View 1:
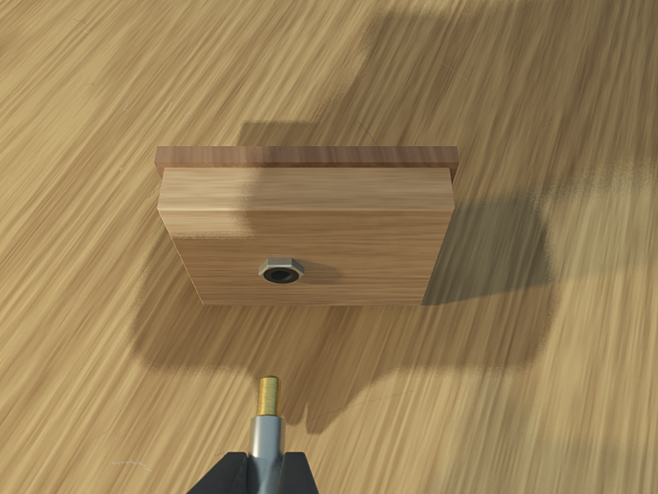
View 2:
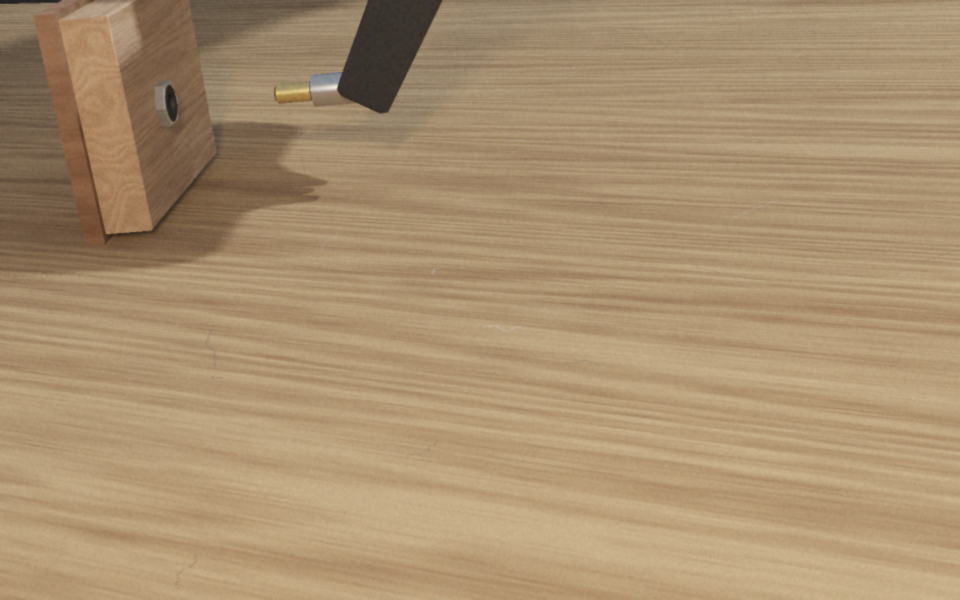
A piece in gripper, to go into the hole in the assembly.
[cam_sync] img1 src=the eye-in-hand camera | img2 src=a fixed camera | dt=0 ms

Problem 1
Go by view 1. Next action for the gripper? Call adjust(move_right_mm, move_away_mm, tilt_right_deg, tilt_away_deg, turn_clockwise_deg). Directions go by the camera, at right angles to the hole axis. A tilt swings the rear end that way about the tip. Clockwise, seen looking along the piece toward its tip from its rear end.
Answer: adjust(1.4, 0.1, 1, 0, 0)
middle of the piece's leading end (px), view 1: [271, 377]
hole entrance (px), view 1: [281, 275]
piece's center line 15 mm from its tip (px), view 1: [267, 436]
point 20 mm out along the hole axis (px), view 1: [278, 340]
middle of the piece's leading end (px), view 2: [275, 94]
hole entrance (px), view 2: [171, 103]
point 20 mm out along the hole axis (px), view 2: [240, 97]
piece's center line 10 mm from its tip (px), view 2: [310, 91]
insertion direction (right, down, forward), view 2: [-0.99, 0.07, 0.09]
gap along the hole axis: 30 mm
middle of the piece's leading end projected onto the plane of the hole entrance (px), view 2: [169, 103]
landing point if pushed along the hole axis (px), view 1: [276, 275]
